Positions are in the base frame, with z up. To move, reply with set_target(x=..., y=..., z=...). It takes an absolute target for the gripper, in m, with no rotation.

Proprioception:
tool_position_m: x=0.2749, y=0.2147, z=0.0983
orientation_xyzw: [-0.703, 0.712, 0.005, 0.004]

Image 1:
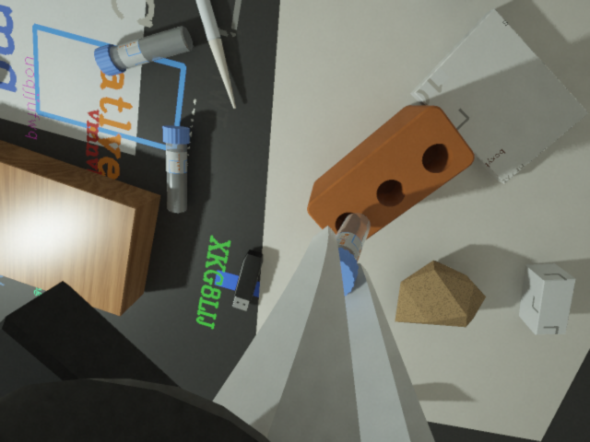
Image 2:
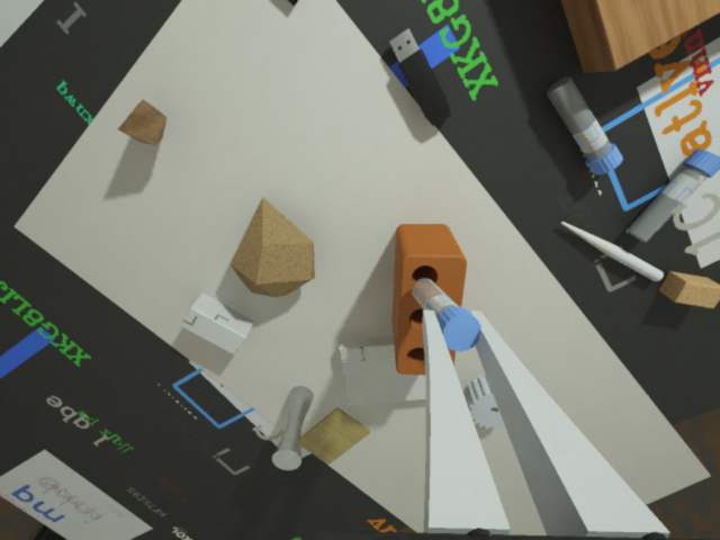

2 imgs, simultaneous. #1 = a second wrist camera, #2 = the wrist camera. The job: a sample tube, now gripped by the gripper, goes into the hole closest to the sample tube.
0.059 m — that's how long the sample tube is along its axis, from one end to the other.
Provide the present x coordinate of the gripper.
0.2749 m
